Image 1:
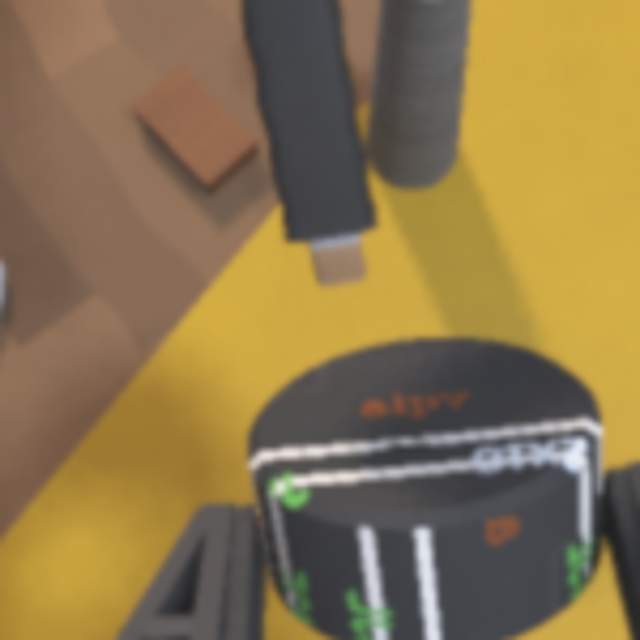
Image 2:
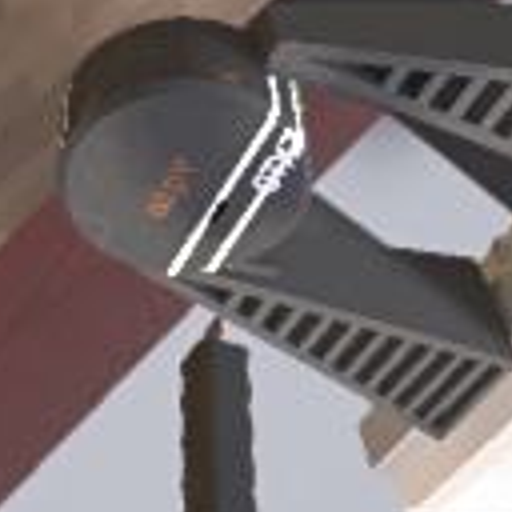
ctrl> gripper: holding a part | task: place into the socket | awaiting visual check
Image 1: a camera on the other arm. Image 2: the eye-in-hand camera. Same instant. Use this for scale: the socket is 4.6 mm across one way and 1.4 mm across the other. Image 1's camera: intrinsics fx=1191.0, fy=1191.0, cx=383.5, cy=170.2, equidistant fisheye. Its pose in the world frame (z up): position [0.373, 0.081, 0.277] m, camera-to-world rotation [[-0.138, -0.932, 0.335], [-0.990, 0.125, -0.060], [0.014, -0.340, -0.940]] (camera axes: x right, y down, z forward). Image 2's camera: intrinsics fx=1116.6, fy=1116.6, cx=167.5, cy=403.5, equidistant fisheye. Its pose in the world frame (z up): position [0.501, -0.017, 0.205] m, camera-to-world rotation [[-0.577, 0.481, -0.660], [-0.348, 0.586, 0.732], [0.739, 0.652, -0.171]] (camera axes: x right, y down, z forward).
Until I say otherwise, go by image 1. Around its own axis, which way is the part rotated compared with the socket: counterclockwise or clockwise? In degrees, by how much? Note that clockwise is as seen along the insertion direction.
Unclear from this view: somewhere between 17° clockwise and 14° counterclockwise. A closer look or another angle would help.
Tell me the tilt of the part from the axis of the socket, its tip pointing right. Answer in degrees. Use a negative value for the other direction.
3
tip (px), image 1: (342, 281)
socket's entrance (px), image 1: (406, 447)
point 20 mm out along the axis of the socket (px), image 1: (385, 249)
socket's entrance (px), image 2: (218, 211)
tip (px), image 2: (213, 324)
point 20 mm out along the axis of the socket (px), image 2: (225, 318)
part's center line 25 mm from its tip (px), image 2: (218, 494)
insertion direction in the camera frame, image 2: [-0.01, -0.78, 0.62]
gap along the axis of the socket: 17.5 mm
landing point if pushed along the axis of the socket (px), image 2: (208, 231)
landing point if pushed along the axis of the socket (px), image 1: (364, 453)
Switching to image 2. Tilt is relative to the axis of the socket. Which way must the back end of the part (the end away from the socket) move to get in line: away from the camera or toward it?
Toward it
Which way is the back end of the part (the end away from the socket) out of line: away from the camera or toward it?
Away from the camera
